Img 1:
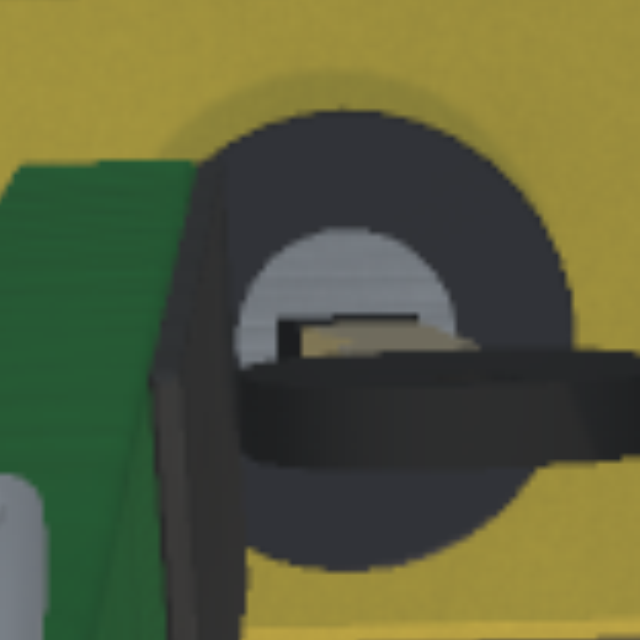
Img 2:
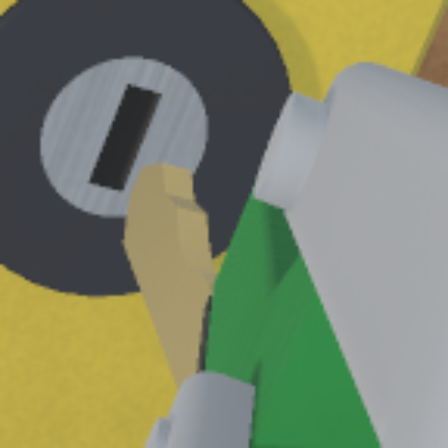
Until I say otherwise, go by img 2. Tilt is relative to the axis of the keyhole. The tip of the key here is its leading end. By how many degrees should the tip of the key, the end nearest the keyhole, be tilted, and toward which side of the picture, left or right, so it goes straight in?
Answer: 3° to the left
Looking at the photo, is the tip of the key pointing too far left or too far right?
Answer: It's pointing too far right.
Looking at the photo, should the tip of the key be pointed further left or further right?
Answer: It should be pointed further left.
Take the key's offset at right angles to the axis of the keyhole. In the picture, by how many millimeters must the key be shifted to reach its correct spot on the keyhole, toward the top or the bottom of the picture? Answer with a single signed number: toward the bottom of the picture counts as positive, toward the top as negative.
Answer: -1 mm
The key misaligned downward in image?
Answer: Yes
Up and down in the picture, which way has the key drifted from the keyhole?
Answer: Down
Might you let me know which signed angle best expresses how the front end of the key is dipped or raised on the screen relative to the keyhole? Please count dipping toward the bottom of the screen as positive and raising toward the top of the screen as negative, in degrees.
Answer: -7°
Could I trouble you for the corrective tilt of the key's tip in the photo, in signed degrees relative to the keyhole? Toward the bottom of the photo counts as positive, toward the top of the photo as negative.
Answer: +7°
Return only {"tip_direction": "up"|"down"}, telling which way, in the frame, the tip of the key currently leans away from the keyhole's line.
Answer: {"tip_direction": "up"}
